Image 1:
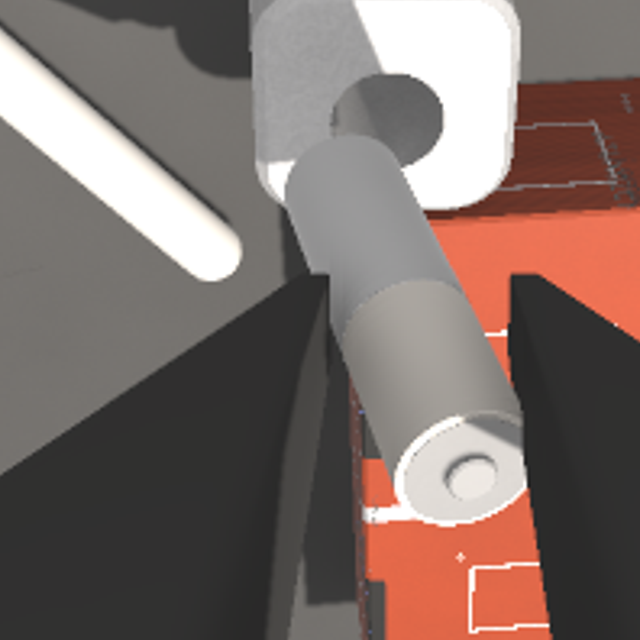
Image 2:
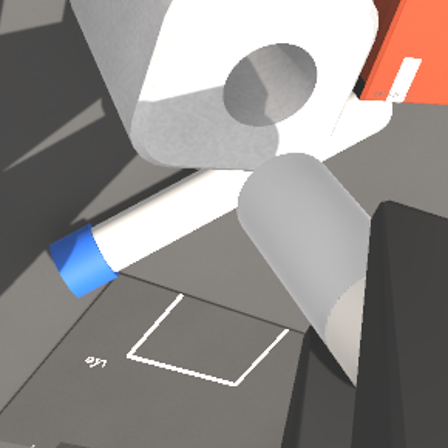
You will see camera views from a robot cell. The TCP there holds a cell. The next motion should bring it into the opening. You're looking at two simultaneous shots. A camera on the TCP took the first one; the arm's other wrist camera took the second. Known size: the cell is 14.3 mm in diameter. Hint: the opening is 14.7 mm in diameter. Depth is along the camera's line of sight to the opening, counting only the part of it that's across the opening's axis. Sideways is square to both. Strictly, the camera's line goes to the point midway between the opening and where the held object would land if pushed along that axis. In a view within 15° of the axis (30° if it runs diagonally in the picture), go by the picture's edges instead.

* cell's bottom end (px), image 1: (342, 185)
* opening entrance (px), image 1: (387, 122)
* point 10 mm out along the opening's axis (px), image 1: (395, 165)
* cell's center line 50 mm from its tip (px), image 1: (469, 472)
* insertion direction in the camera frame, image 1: [-0.11, -0.61, 0.79]
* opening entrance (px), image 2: (270, 85)
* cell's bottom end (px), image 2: (283, 196)
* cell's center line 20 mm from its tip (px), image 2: (346, 275)
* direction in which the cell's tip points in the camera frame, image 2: [-0.41, -0.53, 0.74]
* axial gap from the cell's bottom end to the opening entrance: 16.9 mm
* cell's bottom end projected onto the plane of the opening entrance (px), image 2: (243, 123)
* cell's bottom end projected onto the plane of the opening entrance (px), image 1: (333, 110)

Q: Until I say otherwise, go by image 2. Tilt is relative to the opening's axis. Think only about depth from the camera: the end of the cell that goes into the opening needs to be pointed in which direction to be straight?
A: Toward the camera

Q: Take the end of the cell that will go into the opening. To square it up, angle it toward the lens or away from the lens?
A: Toward the lens

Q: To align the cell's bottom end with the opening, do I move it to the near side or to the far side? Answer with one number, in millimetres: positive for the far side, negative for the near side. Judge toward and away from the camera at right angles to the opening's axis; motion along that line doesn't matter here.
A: -3.7

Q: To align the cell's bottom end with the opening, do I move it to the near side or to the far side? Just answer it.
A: near side

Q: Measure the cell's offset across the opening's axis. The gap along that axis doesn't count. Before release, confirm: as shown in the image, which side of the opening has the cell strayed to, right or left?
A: Left

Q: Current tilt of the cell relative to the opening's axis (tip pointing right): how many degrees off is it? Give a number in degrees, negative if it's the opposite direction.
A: -6

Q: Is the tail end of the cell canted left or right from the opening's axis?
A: right

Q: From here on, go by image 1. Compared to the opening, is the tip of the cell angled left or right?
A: Left.

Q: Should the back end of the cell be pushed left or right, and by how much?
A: Left, 10°
